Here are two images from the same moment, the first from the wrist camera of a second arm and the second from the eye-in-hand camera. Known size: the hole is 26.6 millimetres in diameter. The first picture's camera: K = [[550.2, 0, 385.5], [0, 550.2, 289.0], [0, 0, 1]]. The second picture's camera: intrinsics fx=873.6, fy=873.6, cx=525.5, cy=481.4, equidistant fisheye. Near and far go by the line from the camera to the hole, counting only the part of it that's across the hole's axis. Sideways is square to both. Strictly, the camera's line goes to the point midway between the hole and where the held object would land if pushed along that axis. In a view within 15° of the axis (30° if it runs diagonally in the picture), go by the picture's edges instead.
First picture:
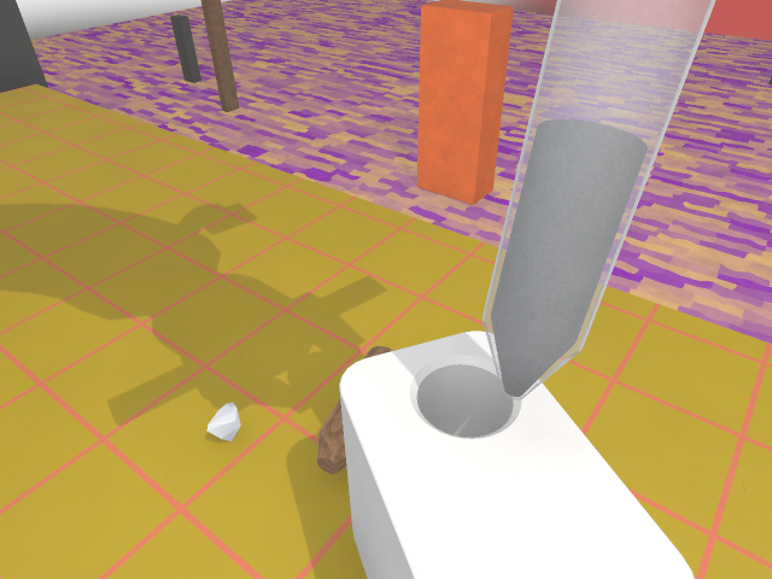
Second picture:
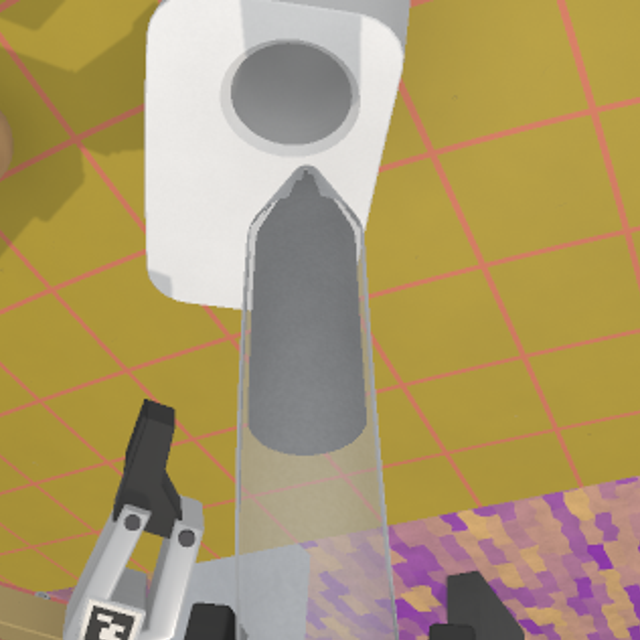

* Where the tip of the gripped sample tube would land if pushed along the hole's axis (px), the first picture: [508, 418]
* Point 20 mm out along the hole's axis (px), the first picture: [470, 339]
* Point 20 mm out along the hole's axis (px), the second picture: [275, 153]
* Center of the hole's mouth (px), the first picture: [465, 393]
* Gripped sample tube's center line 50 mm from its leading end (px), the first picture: [567, 213]
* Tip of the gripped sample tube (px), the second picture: [306, 175]
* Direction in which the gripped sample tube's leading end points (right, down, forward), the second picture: [-0.16, -0.84, 0.51]
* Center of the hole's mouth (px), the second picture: [289, 100]
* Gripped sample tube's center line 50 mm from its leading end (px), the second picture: [305, 349]

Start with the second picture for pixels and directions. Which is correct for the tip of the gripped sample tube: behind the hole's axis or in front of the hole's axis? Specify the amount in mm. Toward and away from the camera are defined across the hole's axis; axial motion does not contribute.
Behind, 11.4 mm

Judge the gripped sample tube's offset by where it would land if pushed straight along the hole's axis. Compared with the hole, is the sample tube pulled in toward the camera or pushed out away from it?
Pushed out
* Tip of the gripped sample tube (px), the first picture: [513, 392]
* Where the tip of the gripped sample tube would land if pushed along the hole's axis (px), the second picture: [312, 148]

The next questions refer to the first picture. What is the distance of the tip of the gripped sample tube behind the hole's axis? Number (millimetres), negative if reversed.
-6.1

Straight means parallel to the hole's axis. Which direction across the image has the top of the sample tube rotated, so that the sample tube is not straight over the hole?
Right

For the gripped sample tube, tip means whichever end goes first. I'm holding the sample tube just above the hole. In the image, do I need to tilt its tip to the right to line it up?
Yes
